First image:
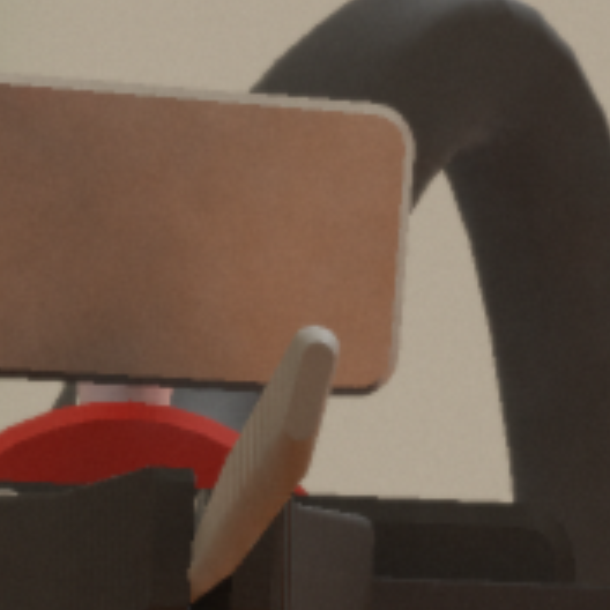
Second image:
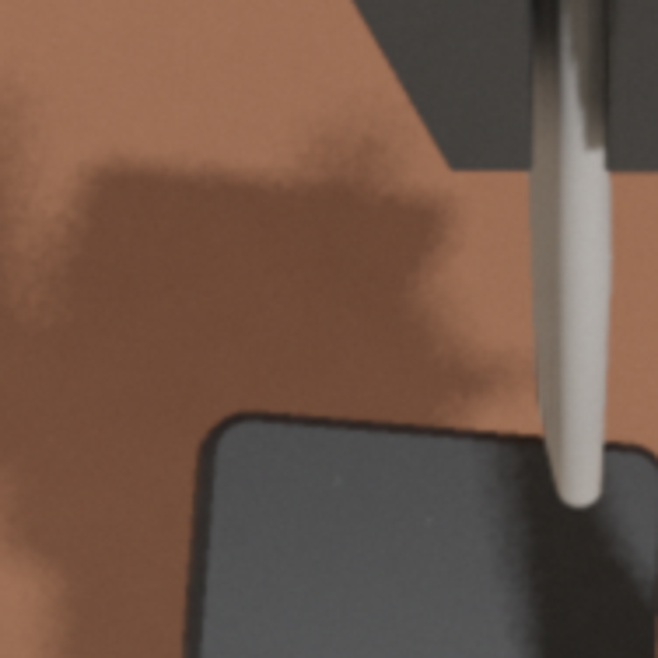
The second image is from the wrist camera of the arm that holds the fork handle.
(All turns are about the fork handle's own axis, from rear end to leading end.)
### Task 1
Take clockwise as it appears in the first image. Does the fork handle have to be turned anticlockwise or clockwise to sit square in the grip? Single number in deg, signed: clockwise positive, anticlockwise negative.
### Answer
-13

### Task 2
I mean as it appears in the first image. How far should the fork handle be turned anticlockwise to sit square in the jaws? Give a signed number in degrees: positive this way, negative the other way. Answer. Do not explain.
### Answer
13

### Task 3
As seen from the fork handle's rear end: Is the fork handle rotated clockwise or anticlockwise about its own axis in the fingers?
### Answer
Anticlockwise

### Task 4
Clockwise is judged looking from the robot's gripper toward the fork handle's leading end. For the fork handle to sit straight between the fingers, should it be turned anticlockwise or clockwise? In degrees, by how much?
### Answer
Clockwise, 13 degrees
